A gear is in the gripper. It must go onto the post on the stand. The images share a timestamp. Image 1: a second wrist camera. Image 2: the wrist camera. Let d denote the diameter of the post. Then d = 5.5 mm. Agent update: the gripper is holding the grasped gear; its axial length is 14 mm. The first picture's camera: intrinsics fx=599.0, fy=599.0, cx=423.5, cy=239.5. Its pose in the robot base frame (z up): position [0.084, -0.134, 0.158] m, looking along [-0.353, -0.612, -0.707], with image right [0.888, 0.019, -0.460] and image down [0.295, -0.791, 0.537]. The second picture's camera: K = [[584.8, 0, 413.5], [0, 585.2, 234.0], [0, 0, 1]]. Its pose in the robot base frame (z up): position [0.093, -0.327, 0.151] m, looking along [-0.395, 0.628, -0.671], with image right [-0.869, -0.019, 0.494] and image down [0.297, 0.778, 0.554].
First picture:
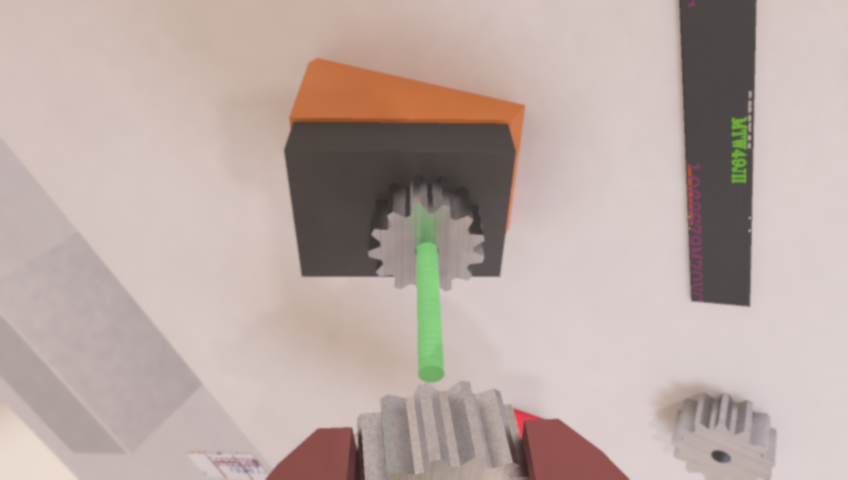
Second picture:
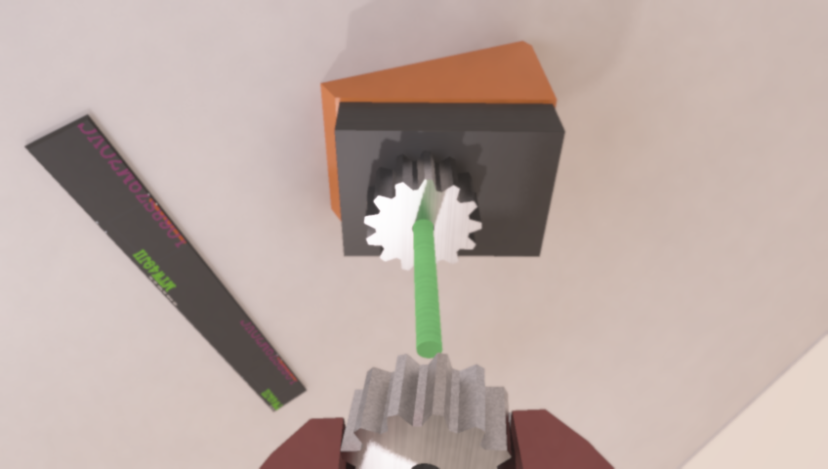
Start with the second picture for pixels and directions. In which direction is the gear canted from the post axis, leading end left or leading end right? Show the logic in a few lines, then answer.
Leading end at [431, 411]
10 mm back along its center line: [427, 455]
If it were straight, that would be at [434, 459]
The difference has a component of 6.2 px left
At about 5.63 px/mm, that's 6.2 / 5.63 = 1.1 mm
Its tail end leans asin(1.1 / 10) = 6° that way, so its leading end points right
Final answer: right

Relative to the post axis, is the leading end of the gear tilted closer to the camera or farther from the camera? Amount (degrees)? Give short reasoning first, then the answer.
Leading end at [431, 411]
10 mm back along its center line: [427, 455]
If it were straight, that would be at [434, 459]
The difference has a component of 3.6 px closer to the camera
At about 3.03 px/mm, that's 3.6 / 3.03 = 1.2 mm
Its tail end leans asin(1.2 / 10) = 7° that way, so its leading end points farther from the camera
Final answer: farther, 7°

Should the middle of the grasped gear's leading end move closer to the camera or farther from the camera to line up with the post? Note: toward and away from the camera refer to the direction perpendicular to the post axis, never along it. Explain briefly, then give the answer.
The second picture: leading end at [431, 411], post at [429, 349]
The first picture: leading end at [433, 426], post at [431, 374]
Let g be the gap along the axis, d the offset away from the second picture's camera, and s the offset to the right in the second picture
s ≈ -0.1 mm
In the second picture it looks 11.5 mm out along the axis: 0.77 g + 0.64 d = 11.5
In the first picture it looks 9.6 mm out along the axis: 0.77 g - 0.64 d + 0.01 s = 9.6
Solving: g = 13.7 mm, d = 1.5 mm
Final answer: closer

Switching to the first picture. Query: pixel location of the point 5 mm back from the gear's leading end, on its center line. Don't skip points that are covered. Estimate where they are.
[437, 451]

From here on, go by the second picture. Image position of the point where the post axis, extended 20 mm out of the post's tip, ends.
[433, 436]

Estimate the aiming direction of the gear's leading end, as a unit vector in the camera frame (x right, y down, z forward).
[0.10, -0.53, 0.84]

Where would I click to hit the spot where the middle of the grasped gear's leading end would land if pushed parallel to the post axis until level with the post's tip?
[429, 354]

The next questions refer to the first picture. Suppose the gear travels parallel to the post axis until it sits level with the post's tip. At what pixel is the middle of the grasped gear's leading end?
[431, 369]
